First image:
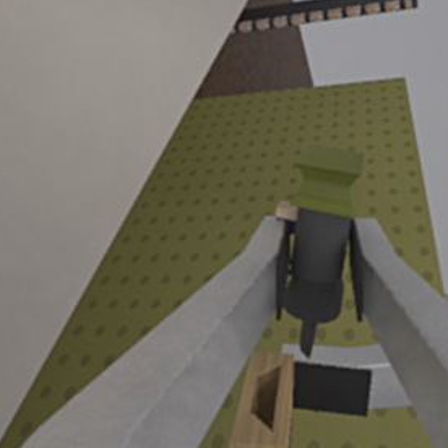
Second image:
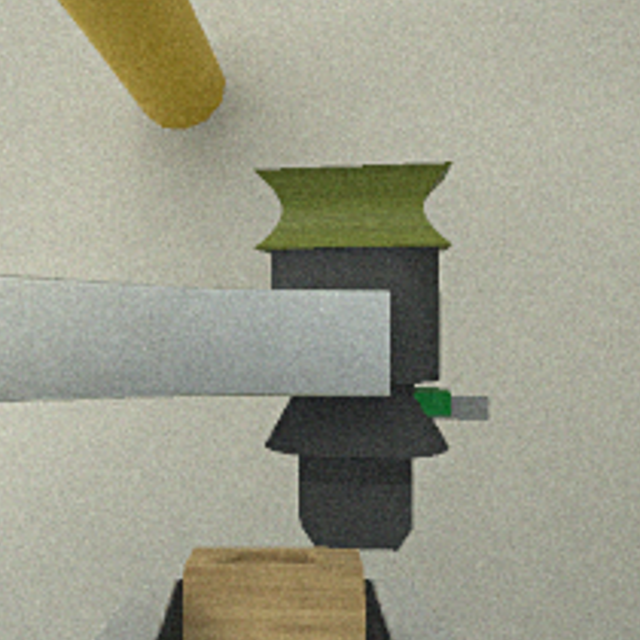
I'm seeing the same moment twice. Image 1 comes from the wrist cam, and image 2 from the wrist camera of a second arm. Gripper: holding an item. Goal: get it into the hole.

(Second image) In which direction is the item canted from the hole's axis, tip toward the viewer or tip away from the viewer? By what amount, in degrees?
6° away

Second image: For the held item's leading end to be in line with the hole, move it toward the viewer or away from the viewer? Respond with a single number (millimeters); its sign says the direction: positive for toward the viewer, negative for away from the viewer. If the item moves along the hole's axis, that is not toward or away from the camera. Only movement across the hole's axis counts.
-10

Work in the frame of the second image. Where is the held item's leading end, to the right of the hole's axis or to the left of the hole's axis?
Right

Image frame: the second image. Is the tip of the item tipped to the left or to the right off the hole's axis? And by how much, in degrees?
0°

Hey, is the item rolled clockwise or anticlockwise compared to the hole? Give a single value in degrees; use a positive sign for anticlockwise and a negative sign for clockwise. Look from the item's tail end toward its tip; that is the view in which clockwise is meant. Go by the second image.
-8

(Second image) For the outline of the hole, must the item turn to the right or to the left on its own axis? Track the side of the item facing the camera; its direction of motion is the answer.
Right
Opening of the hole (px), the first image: [266, 392]
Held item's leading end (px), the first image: [307, 343]
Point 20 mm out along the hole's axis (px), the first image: [268, 315]
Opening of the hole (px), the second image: [274, 557]
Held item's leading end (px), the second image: [356, 545]
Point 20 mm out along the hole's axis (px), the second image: [275, 433]
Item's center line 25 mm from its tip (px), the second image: [355, 378]
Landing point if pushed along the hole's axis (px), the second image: [356, 576]
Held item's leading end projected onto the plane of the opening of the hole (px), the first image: [307, 358]
